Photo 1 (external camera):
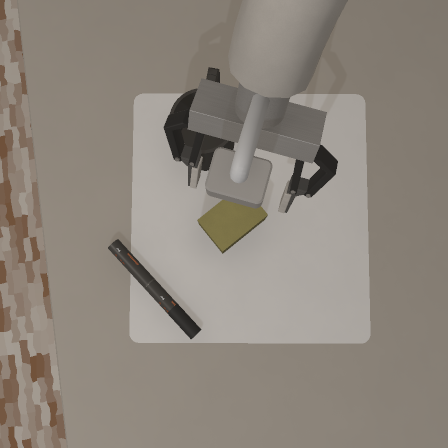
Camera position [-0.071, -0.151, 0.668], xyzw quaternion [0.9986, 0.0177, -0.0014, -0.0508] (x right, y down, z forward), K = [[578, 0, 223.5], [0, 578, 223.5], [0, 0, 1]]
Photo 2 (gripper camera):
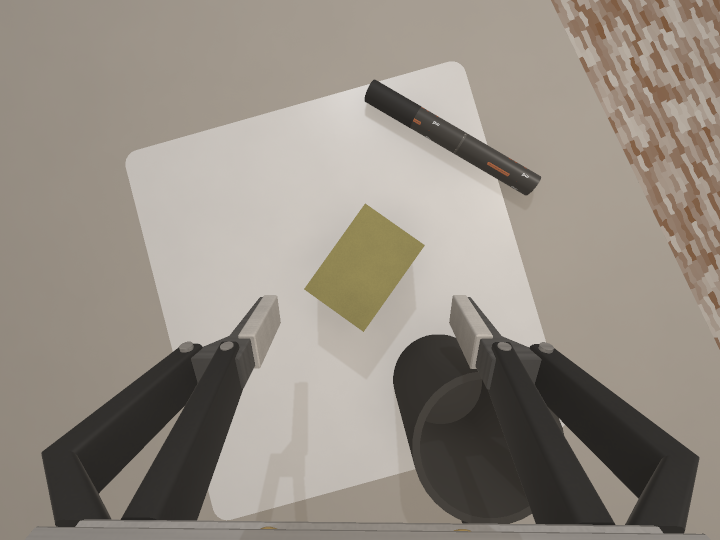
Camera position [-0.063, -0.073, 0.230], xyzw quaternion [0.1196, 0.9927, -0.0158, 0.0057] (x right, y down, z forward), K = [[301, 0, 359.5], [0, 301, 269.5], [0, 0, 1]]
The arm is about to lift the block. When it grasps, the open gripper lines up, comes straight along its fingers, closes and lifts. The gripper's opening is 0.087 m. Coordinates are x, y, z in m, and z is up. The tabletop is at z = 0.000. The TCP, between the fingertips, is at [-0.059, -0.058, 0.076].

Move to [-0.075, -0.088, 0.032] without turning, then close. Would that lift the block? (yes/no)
yes
